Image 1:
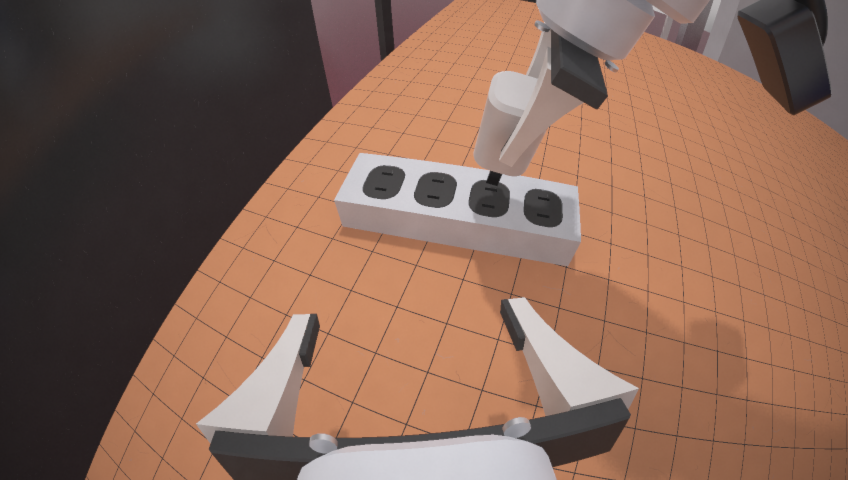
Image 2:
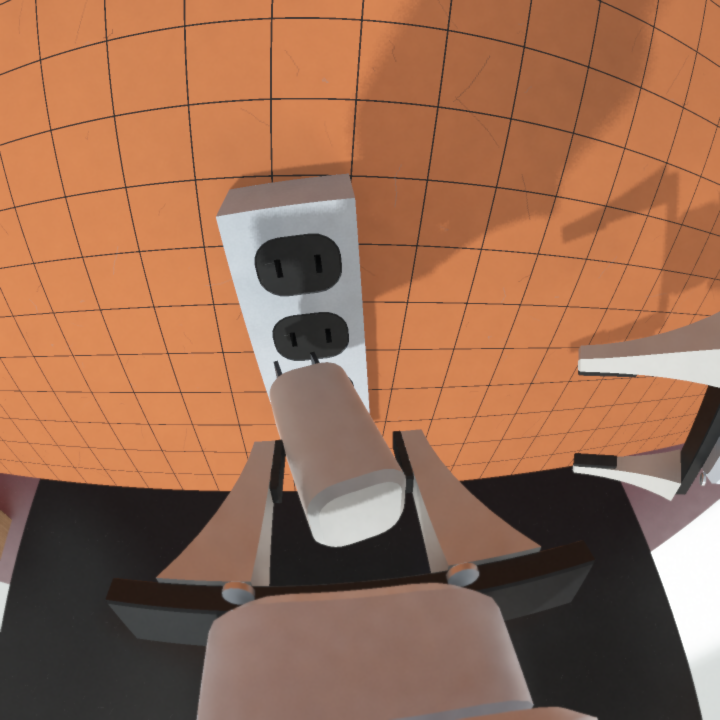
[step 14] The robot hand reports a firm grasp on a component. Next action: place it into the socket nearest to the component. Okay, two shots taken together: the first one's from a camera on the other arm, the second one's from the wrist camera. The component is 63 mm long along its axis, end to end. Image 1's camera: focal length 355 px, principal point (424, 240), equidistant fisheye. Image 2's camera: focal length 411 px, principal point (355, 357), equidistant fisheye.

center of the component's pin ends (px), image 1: (494, 173)
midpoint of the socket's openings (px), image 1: (489, 197)
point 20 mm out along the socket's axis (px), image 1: (493, 170)
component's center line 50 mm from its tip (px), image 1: (516, 113)
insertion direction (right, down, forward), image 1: [0.03, 0.59, 0.81]
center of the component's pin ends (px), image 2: (294, 363)
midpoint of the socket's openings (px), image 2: (310, 337)
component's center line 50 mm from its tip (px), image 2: (342, 475)
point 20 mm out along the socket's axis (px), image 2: (311, 377)
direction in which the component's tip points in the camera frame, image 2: [-0.35, -0.55, 0.76]
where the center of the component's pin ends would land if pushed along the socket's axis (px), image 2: (295, 338)
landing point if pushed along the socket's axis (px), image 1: (491, 190)
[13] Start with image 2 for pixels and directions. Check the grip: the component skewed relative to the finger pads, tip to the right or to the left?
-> left
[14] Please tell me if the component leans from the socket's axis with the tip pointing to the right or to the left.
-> left
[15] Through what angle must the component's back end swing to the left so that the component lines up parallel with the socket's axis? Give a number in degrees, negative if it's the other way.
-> +14
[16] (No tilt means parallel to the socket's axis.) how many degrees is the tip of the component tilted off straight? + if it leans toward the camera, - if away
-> -9°
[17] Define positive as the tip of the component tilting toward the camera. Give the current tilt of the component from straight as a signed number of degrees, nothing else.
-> -9
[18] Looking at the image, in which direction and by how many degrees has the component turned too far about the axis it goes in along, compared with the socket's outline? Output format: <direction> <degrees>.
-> clockwise 3
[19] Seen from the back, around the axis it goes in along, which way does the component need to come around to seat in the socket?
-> Counterclockwise
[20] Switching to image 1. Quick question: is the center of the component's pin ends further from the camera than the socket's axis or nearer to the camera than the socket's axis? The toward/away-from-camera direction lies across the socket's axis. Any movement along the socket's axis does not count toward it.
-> further
